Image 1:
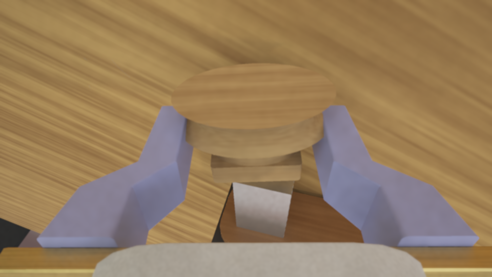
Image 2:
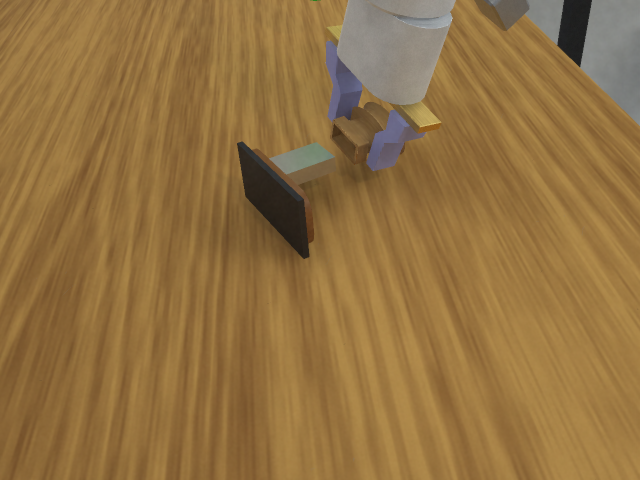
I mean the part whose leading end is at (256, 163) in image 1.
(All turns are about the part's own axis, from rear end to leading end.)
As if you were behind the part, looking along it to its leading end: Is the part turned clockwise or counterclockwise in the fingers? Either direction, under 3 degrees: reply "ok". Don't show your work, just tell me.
ok

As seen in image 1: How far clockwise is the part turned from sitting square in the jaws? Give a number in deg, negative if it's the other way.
0

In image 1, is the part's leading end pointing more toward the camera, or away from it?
away
